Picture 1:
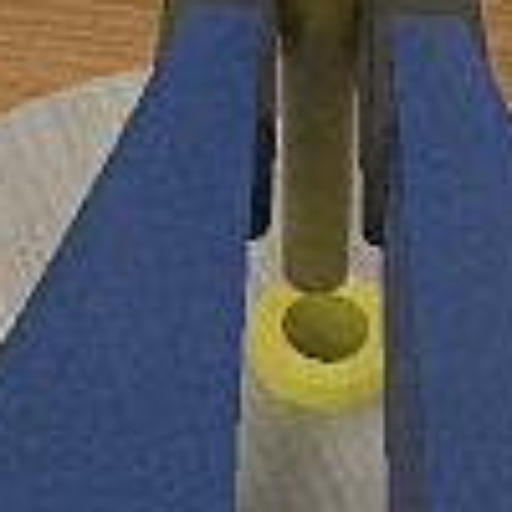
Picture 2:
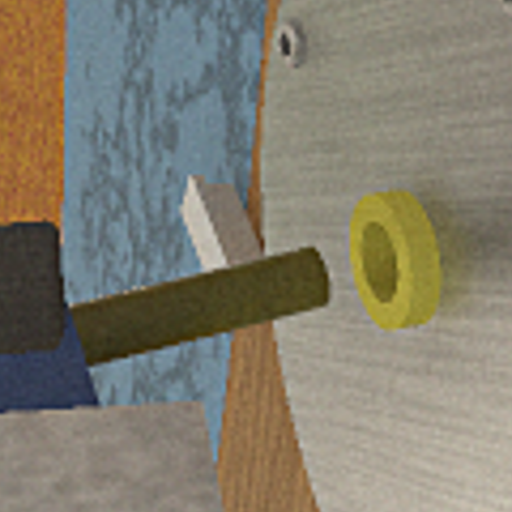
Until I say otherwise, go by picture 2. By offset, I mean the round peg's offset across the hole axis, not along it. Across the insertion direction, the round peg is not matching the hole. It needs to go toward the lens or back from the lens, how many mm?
Toward the lens, 2.9 mm.

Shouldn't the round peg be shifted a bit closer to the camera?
Yes

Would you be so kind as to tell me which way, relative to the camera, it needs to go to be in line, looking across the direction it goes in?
Toward the camera

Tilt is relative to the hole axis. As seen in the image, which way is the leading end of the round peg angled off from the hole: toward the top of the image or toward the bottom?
top

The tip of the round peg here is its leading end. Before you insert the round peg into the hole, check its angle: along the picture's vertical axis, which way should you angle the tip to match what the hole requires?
Down

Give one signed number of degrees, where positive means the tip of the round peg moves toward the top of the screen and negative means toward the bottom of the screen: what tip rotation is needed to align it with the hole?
-4
